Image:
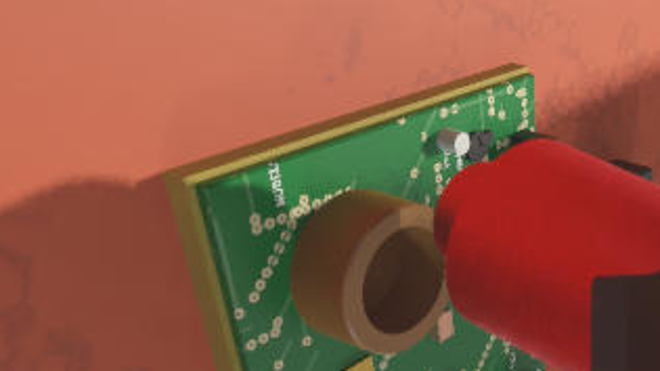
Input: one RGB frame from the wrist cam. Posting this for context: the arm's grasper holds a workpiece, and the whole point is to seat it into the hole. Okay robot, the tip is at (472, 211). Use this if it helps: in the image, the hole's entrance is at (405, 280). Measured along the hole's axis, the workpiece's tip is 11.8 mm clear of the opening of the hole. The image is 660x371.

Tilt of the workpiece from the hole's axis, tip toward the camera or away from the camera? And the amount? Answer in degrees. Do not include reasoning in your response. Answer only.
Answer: away, 2°
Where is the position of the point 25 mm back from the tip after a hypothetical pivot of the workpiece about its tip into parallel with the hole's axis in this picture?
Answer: (606, 251)
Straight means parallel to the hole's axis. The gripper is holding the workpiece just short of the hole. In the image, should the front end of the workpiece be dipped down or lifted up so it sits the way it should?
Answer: down
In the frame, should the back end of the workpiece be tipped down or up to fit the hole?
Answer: up
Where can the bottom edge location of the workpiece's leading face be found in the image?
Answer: (451, 257)
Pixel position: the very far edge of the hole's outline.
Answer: (440, 289)
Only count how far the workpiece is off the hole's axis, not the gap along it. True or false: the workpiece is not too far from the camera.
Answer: True
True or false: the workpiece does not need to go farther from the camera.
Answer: False
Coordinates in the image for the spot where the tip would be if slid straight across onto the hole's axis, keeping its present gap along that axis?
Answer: (462, 300)
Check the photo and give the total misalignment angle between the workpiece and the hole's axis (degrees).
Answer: 8°
